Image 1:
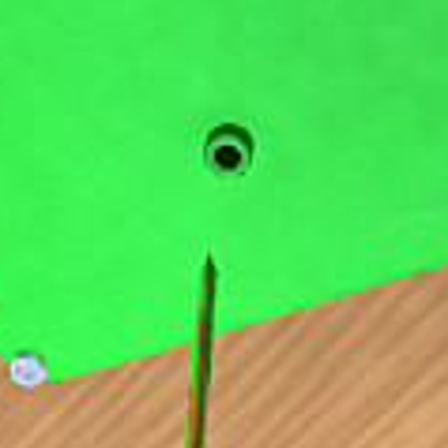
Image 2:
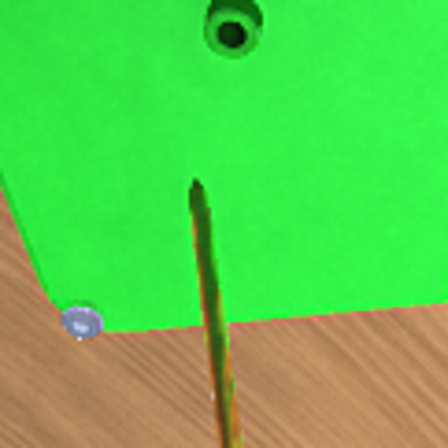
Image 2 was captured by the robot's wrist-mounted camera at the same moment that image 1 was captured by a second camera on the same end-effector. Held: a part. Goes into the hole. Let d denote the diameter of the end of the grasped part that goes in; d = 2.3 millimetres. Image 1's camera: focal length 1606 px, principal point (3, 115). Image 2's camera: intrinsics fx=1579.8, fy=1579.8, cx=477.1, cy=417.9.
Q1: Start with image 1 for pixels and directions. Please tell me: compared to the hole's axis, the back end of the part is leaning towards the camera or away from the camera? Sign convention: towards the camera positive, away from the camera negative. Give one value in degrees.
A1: -10
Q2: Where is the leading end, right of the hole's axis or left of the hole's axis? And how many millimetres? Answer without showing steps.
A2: Right, 0.6 mm
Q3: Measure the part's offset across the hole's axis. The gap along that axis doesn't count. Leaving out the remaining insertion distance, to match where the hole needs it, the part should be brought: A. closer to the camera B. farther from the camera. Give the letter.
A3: B
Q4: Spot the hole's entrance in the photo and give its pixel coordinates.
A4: (227, 157)
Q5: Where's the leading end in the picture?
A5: (209, 255)
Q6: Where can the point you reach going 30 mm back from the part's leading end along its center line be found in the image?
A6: (196, 422)
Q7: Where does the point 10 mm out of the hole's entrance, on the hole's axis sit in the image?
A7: (220, 187)
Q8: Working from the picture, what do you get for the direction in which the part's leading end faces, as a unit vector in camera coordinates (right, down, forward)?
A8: [0.15, -0.57, 0.81]
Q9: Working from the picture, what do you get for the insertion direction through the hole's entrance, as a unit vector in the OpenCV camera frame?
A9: [0.22, -0.40, 0.89]
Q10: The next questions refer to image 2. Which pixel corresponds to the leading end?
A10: (195, 178)
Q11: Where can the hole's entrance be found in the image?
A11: (231, 36)
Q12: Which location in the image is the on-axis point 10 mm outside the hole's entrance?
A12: (222, 79)
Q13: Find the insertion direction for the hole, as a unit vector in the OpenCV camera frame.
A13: [0.00, -0.70, 0.71]
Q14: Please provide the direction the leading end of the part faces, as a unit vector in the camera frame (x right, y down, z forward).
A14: [-0.20, -0.69, 0.70]
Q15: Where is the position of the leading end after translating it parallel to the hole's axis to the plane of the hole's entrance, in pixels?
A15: (226, 29)
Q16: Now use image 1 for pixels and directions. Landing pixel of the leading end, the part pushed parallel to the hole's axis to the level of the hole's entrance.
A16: (232, 153)
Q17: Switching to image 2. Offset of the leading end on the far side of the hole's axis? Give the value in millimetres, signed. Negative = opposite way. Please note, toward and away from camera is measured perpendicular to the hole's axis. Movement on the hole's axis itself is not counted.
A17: -0.8
